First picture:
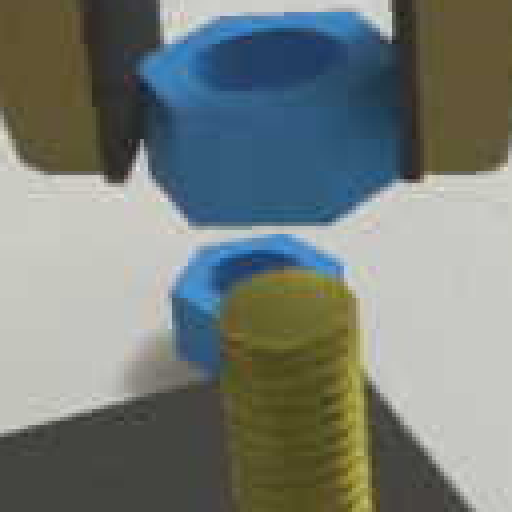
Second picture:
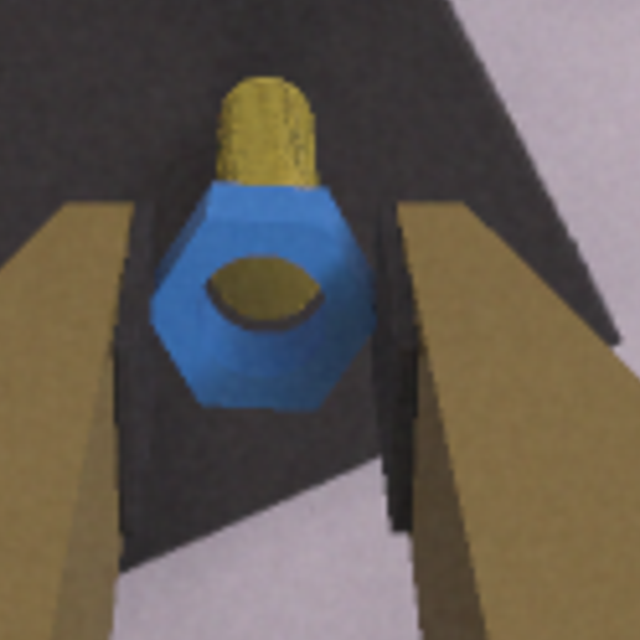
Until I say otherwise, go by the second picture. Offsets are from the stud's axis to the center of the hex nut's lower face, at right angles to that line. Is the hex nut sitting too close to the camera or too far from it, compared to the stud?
Too close

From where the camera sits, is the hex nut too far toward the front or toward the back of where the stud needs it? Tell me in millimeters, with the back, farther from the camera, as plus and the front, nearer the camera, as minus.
-3.4 mm

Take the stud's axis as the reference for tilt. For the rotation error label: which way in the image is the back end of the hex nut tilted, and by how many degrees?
Left, 2.6°

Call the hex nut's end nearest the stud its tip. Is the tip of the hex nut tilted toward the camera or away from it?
away

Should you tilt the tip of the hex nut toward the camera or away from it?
toward
